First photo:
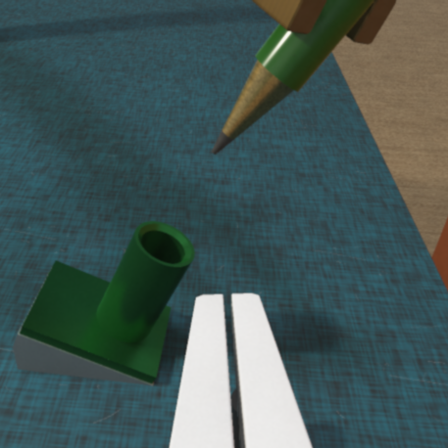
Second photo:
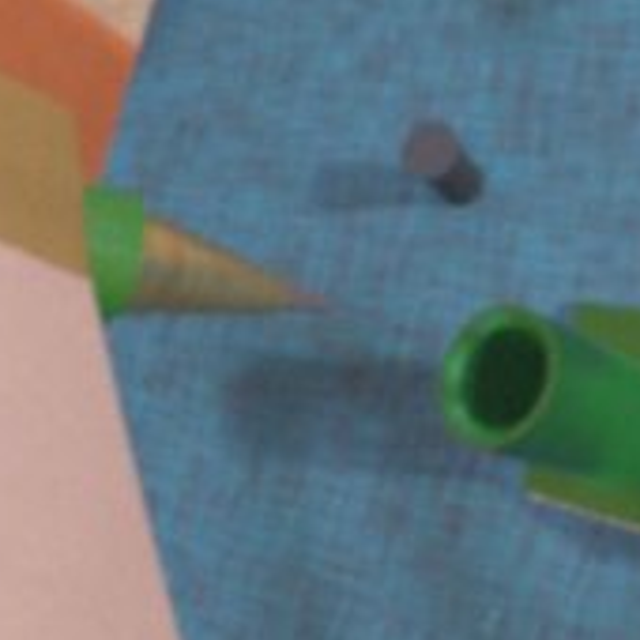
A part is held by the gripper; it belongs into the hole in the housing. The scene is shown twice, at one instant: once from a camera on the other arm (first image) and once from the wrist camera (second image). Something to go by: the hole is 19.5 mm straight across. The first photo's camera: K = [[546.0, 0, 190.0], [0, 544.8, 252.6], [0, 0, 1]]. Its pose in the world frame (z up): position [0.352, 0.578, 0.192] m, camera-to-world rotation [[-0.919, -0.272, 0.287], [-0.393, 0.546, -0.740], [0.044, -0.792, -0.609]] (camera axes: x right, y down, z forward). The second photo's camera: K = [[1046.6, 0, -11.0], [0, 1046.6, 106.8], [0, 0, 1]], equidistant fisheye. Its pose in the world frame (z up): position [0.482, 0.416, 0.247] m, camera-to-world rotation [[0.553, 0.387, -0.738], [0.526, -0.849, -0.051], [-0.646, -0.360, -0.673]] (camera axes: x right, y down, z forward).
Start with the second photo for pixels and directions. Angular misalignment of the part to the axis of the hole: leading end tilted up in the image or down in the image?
Up
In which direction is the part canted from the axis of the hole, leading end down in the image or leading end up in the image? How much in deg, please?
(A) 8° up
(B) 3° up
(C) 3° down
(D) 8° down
A
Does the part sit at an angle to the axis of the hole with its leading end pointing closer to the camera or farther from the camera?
Closer
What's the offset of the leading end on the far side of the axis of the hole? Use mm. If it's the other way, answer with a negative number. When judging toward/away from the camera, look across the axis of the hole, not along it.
-0.1
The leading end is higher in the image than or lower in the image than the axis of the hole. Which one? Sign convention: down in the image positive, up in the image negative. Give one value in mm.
0.0
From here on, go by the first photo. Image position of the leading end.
(213, 153)
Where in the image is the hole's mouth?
(165, 243)
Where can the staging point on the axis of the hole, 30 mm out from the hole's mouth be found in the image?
(195, 187)
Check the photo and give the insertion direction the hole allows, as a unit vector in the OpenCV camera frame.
[-0.41, 0.70, 0.59]
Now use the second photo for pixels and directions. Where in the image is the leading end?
(327, 305)
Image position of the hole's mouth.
(495, 374)
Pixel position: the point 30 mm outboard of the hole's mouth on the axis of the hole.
(392, 332)
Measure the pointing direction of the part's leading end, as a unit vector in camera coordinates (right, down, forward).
[0.95, 0.26, 0.19]
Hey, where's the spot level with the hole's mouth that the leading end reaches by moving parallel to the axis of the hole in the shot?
(496, 374)
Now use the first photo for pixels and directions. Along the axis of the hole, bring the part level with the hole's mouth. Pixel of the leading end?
(165, 243)
